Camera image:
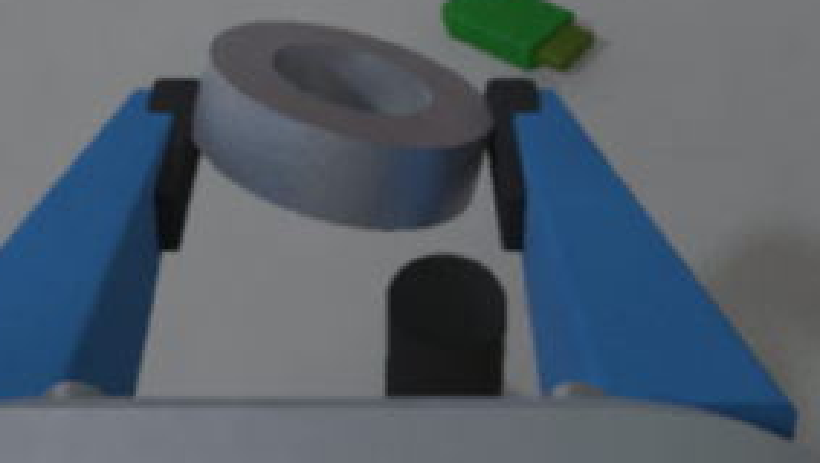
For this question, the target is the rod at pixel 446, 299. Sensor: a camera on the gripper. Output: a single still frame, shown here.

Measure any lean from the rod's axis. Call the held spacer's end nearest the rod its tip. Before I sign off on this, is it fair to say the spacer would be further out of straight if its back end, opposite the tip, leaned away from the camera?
Yes
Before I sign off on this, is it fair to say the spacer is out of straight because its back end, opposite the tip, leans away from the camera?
Yes
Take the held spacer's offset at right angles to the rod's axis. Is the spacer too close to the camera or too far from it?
Too close
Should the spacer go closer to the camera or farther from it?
Farther
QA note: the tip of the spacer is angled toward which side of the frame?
Left
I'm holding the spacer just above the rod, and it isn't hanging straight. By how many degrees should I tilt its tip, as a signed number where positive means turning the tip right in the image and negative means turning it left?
13°
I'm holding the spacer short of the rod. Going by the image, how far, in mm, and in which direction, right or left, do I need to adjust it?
15 mm, right
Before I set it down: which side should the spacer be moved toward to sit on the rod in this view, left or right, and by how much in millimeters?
Right, 15 millimeters
